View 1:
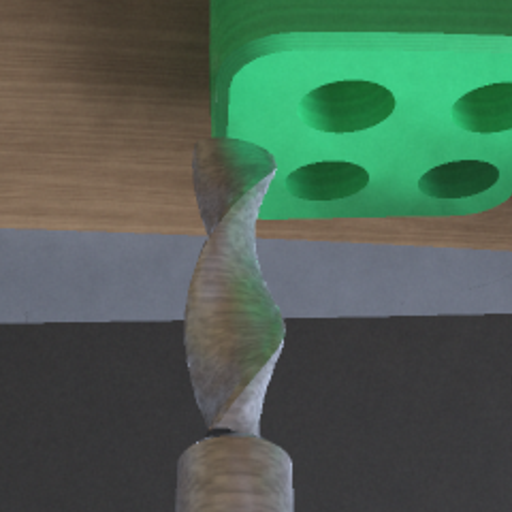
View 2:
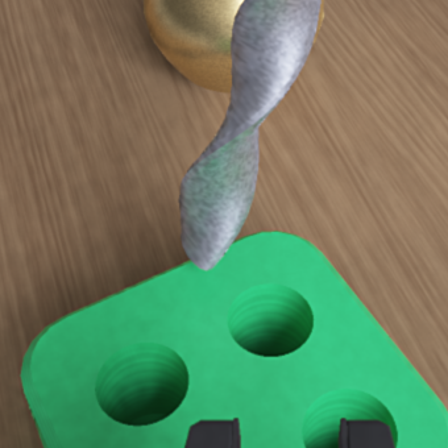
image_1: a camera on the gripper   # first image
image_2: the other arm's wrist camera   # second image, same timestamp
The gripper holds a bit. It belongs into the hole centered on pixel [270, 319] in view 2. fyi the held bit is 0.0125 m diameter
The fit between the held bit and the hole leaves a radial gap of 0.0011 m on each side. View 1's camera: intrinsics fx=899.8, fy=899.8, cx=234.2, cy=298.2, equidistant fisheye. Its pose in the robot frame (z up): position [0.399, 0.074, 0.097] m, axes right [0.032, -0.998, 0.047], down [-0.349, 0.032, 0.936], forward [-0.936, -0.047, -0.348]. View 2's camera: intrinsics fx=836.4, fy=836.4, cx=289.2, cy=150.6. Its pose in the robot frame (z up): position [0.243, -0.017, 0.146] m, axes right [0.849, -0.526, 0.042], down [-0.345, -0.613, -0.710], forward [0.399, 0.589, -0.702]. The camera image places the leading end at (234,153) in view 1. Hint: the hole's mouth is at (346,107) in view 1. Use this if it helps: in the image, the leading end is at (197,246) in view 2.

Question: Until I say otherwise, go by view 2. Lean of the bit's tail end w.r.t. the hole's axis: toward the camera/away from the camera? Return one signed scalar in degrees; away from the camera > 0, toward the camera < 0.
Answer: 14
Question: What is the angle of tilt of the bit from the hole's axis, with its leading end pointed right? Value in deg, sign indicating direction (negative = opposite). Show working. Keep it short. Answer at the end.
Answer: Leading end at (197,246)
30 mm back along its center line: (249,100)
If it were straight, that would be at (190,120)
The difference has a component of 57.9 px right
At about 6.53 px/mm, that's 57.9 / 6.53 = 8.9 mm
Its tail end leans asin(8.9 / 30) = 17° that way, so its leading end points left
Answer: -17
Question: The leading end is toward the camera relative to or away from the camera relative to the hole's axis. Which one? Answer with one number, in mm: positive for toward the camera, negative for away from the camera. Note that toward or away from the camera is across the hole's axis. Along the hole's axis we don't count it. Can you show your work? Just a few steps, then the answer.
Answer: View 2: leading end at (197,246), hole at (270,319)
View 1: leading end at (234,153), hole at (346,107)
Let g be the gap along the axis, d the offset away from view 2's camera, and s the offset to the right in view 2
s ≈ -12.4 mm
In view 2 it looks 11.9 mm out along the axis: 0.56 g + 0.83 d + 0.06 s = 11.9
In view 1 it looks 4.8 mm out along the axis: 0.85 g - 0.34 d - 0.4 s = 4.8
Solving: g = 4.7 mm, d = 12.1 mm
Answer: -12.1
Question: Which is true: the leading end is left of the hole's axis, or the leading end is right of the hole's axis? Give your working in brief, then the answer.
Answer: Leading end at (197,246), hole at (270,319)
Gap along the axis ≈ 4.7 mm
Pushed straight in, it lands at (198,263)
Its miss has a component of 71.4 px left
Scale that way ≈ 5.76 px/mm
Offset = 71.4 / 5.76 = 12.4 mm
Answer: left
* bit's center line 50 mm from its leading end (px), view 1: (234,438)
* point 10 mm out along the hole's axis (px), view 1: (353,166)
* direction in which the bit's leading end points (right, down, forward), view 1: [0.00, -0.74, 0.67]
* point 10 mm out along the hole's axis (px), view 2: (272,283)
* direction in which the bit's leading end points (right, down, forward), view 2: [-0.32, 0.82, 0.47]
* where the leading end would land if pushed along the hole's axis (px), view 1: (233,126)
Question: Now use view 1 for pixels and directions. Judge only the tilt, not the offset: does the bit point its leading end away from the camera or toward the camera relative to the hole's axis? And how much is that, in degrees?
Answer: away, 22°
